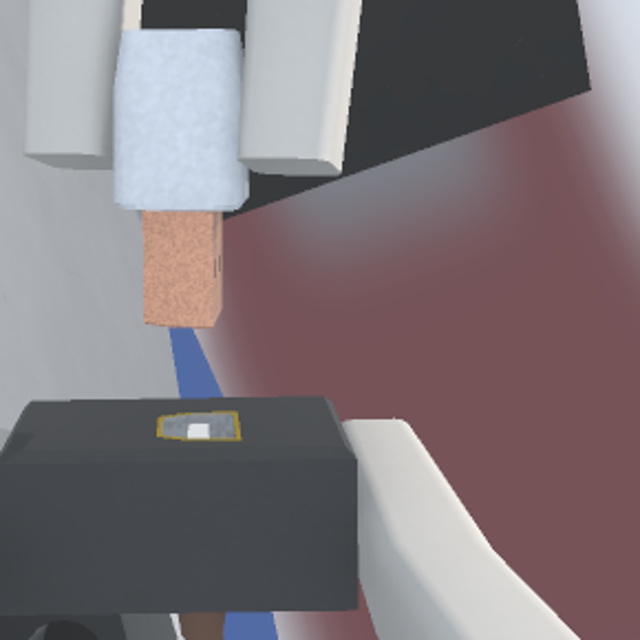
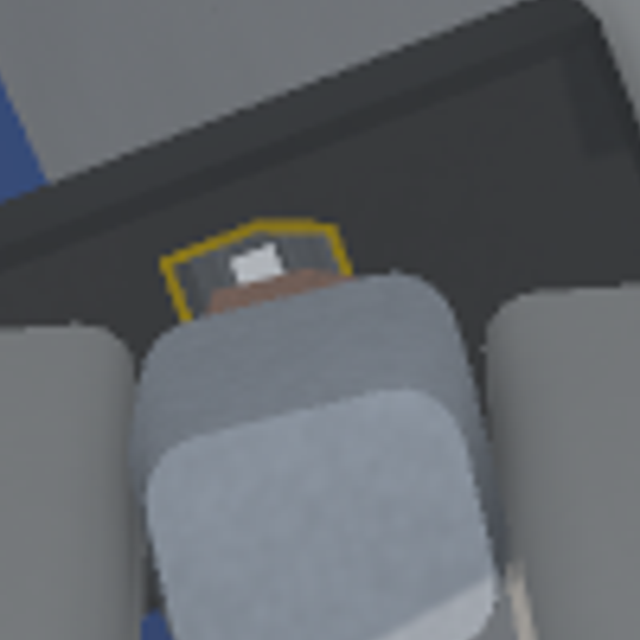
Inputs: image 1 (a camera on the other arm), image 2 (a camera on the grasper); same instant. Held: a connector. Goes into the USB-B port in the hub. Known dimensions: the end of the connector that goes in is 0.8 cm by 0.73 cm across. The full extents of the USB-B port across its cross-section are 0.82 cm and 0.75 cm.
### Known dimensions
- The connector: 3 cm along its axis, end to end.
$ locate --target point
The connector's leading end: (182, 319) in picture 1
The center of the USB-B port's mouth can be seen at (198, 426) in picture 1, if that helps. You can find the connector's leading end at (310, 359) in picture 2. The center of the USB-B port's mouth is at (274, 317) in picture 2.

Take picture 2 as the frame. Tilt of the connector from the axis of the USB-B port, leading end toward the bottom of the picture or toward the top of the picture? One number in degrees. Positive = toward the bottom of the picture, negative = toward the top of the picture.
0.4

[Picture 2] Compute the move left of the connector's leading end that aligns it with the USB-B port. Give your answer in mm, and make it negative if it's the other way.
1.4

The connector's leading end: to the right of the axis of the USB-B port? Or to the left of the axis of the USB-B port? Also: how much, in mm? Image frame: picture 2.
1.4 mm right

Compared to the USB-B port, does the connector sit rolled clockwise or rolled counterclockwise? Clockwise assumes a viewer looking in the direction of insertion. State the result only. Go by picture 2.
clockwise

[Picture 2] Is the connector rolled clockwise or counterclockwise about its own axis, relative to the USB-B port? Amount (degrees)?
7.3° clockwise

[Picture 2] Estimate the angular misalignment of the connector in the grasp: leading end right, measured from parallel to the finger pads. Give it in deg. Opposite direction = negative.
0.0

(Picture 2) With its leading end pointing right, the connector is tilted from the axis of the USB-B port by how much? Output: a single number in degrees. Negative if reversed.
1.2
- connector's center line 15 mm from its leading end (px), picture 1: (182, 175)
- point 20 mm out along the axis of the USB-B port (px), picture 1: (194, 235)
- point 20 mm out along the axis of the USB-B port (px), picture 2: (284, 417)
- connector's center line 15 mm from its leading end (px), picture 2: (315, 440)
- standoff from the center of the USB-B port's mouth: 11.3 mm
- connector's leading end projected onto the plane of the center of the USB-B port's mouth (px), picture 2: (303, 307)
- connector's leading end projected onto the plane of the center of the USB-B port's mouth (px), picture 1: (184, 426)

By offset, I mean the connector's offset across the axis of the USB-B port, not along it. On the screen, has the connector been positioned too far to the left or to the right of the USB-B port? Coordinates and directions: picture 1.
It has been positioned too far to the left.

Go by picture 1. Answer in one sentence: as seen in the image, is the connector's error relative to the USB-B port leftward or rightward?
Its error is leftward.
